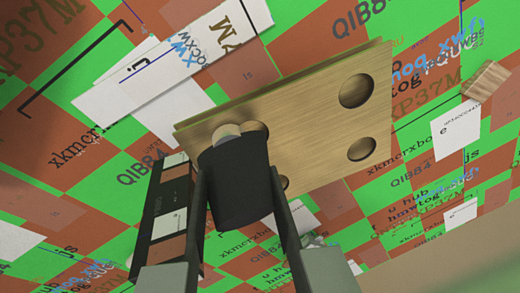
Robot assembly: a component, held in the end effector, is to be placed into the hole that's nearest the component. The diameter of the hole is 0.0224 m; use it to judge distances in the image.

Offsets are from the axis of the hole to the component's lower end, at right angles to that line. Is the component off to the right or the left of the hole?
It's off to the left.
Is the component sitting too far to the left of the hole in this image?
Yes
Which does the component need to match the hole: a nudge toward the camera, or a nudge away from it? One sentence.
It needs a nudge away from the camera.
